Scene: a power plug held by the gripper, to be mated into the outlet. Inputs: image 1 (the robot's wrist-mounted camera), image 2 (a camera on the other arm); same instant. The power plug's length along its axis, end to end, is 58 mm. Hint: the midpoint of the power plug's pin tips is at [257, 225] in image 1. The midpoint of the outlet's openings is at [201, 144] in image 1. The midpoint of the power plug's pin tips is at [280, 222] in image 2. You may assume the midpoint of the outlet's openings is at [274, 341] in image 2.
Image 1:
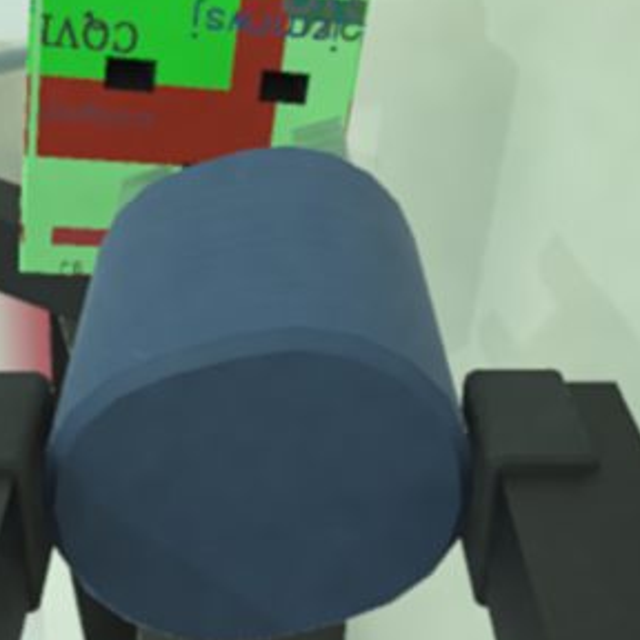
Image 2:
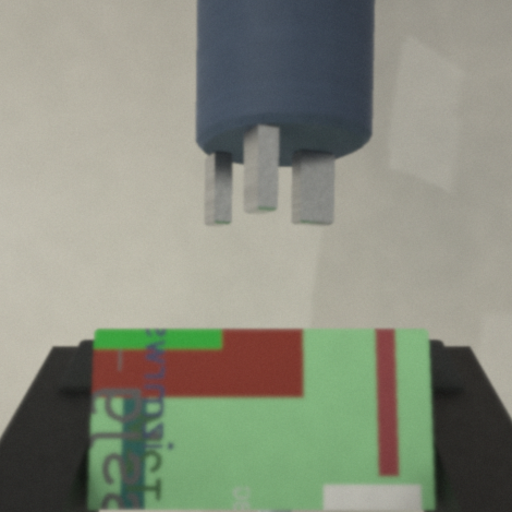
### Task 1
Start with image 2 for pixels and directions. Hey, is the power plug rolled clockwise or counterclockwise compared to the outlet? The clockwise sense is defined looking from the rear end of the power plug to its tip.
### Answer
counterclockwise
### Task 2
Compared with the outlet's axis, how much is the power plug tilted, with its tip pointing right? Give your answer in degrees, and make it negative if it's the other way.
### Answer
-1.0
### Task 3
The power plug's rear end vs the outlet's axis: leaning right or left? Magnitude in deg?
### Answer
right, 1.0 degrees
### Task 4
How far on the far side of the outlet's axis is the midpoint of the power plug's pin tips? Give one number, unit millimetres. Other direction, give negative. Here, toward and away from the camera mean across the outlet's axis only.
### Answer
+4.7
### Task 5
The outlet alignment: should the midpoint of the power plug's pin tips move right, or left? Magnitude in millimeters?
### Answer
left, 1.1 mm
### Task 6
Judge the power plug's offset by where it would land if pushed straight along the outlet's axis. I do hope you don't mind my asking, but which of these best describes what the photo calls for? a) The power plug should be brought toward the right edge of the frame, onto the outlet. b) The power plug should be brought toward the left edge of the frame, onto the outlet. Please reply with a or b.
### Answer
b
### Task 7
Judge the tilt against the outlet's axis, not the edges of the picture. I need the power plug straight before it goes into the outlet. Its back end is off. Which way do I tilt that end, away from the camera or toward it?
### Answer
Away from the camera.
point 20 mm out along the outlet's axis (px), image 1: [218, 199]
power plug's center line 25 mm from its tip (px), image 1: [258, 320]
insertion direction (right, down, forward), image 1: [-0.19, -0.49, 0.85]
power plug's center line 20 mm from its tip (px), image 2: [281, 123]
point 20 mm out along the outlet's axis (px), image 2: [274, 239]
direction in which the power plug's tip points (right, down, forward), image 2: [-0.01, 1.00, 0.03]
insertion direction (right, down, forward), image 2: [0.00, 0.99, -0.13]
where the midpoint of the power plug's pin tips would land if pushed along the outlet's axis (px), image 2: [280, 343]
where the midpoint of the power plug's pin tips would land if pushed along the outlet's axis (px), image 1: [231, 154]
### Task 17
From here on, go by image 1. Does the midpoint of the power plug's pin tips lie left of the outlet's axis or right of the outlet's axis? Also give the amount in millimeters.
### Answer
right, 3.7 mm
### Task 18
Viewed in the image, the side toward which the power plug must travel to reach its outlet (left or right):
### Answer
Left
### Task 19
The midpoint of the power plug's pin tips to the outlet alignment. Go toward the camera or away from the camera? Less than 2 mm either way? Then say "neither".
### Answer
toward
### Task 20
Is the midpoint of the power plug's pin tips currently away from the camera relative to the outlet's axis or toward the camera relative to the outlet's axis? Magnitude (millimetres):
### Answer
away, 3.1 mm
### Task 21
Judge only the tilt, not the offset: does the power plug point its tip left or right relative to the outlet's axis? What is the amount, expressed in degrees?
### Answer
right, 8.4 degrees
